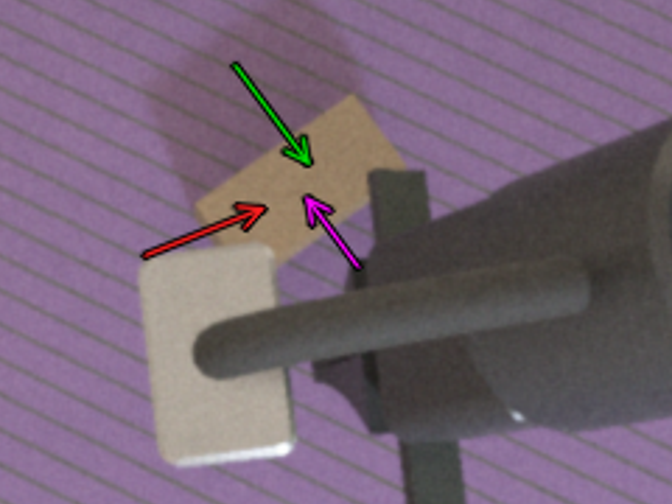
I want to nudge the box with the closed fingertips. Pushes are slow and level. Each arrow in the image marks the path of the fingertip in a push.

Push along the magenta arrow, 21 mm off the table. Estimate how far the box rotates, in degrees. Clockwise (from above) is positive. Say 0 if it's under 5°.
0
